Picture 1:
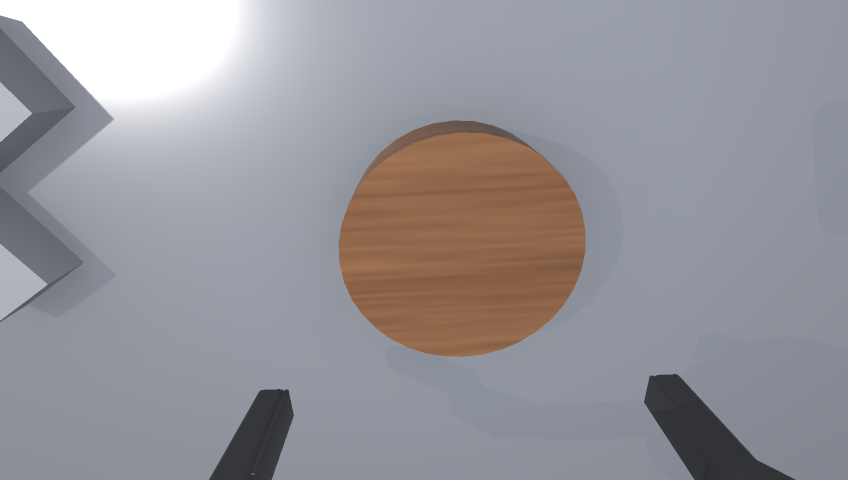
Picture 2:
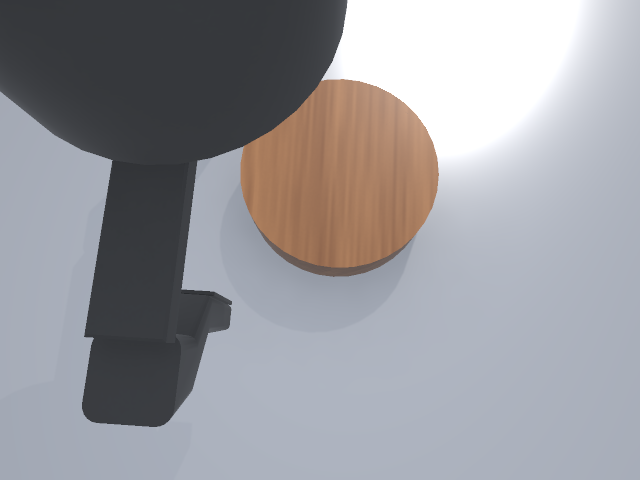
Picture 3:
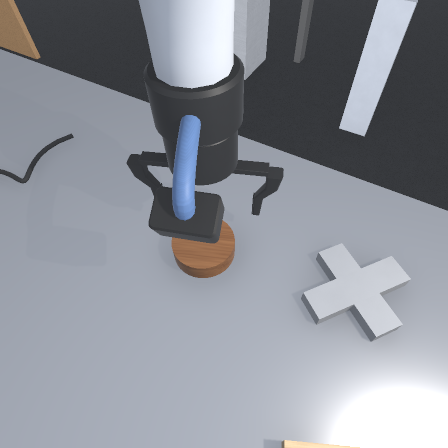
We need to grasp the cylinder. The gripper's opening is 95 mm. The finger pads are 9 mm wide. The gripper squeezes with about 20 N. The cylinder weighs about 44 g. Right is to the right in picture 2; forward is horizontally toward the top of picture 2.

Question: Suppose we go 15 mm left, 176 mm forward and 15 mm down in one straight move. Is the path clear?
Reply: Yes.
